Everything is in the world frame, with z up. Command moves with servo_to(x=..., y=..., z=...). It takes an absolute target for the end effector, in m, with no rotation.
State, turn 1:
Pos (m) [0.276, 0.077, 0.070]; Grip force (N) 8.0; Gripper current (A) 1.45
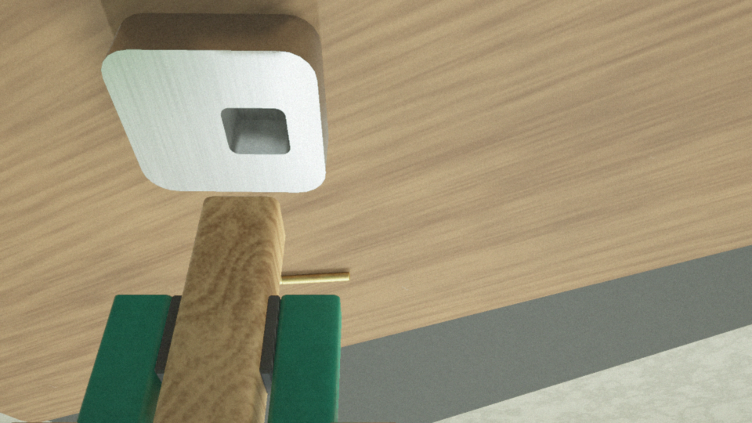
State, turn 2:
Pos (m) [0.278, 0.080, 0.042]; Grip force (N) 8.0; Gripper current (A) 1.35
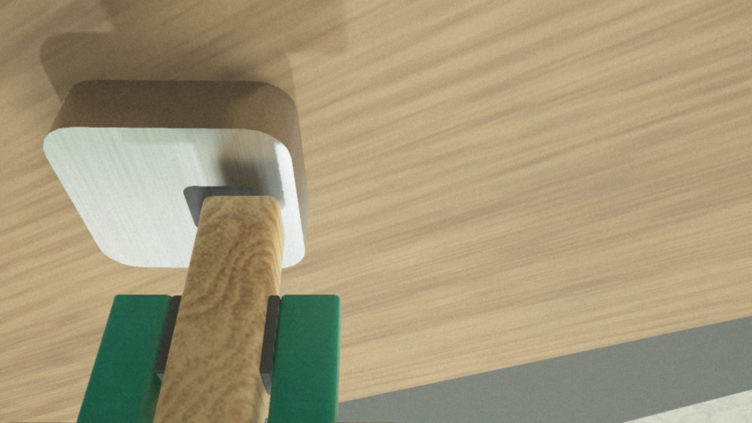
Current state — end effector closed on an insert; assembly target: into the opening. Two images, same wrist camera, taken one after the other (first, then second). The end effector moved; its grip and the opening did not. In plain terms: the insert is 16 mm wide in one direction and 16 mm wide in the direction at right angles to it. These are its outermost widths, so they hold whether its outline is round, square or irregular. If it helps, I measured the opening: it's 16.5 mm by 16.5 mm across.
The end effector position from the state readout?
[0.278, 0.080, 0.042]
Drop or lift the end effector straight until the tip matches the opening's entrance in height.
servo_to(x=0.278, y=0.080, z=0.037)
